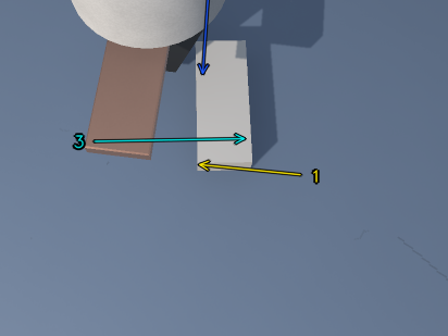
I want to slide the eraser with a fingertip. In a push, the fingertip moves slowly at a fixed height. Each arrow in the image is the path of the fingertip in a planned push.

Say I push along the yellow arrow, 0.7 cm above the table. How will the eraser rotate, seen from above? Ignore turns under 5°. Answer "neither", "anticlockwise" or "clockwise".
clockwise
